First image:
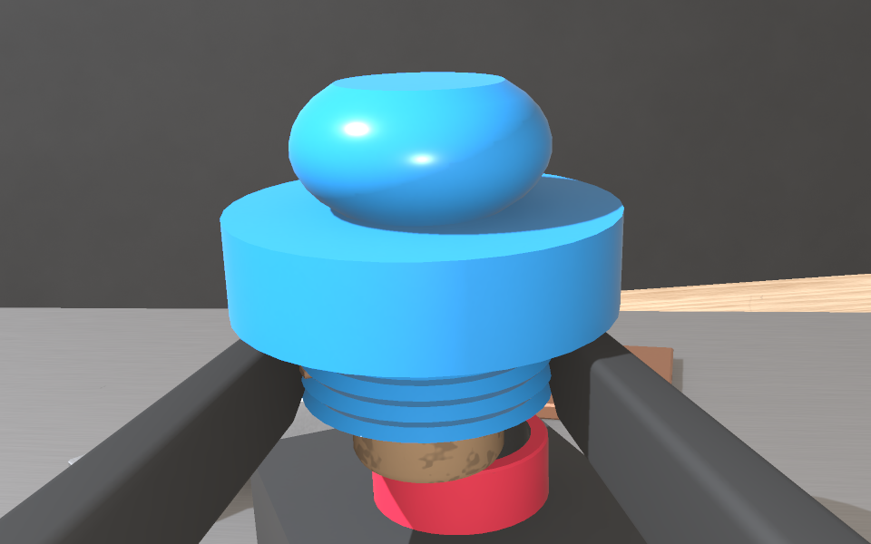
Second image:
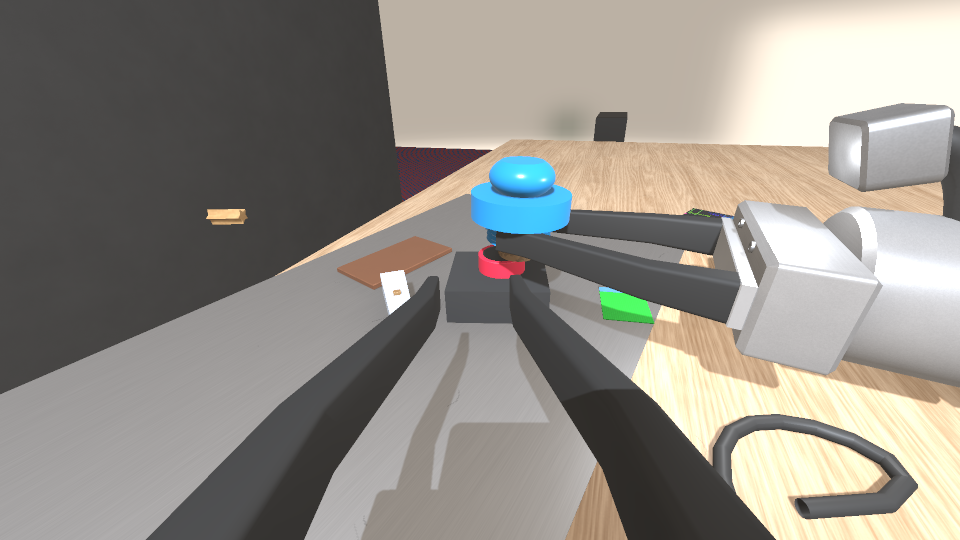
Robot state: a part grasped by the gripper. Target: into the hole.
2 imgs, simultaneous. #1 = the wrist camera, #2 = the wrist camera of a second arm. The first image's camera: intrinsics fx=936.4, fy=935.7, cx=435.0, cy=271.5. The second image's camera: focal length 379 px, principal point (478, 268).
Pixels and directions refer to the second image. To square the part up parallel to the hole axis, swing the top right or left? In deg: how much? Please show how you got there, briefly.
Tip at (517, 254)
50 mm back along its center line: (522, 173)
If it were straight, that would be at (518, 173)
The difference has a component of 3.3 px right
At about 1.78 px/mm, that's 3.3 / 1.78 = 1.9 mm
Its top leans asin(1.9 / 50) = 2° that way, so its tip points left
=> Left, 2 deg
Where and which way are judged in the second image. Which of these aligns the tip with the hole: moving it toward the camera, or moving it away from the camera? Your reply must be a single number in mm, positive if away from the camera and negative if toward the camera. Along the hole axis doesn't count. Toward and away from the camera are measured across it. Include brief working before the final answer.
The second image: tip at (517, 254), hole at (501, 252)
The first image: tip at (428, 446), hole at (458, 431)
Let g be the gap along the axis, d the offset away from the second image's camera, and s the offset to the right in the second image
s ≈ 9.8 mm
In the second image it looks -0.7 mm out along the axis: 0.91 g + 0.42 d - 0.01 s = -0.7
In the first image it looks -4.8 mm across the axis (right is positive): 0.94 d + 0.35 s = -4.8
Solving: g = 3.4 mm, d = -8.8 mm
=> 8.8
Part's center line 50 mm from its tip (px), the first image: (420, 132)
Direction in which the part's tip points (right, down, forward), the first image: [0.02, 0.95, 0.30]
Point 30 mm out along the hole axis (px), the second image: (501, 208)
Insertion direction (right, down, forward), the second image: [0.03, 0.89, 0.45]
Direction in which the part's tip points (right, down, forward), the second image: [-0.01, 0.89, 0.45]
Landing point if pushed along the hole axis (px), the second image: (517, 258)
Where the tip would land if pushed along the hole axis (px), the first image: (429, 466)
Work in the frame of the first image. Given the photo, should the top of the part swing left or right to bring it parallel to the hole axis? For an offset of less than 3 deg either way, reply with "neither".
neither
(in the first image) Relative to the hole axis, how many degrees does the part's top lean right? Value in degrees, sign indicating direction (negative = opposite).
1
